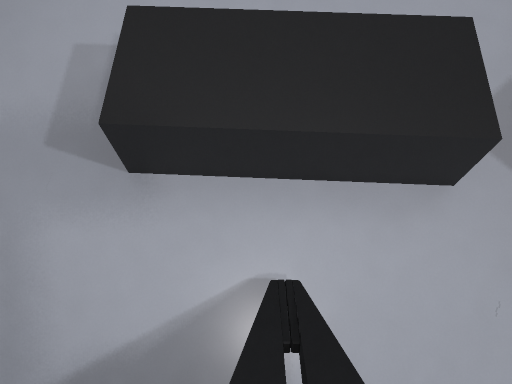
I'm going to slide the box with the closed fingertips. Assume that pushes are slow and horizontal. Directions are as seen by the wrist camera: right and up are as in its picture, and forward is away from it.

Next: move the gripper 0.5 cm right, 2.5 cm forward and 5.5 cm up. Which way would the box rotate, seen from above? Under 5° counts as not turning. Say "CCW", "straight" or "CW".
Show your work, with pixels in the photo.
The push goes from [284, 283] to [292, 131].
In the photo, it goes mostly up.
The center of mass is at [294, 97]. Projected to the push's height, it's at [292, 114].
The push's line passes through the center of mass.
Pushing up, through the center of mass, slides it with almost no turn.
Answer: straight
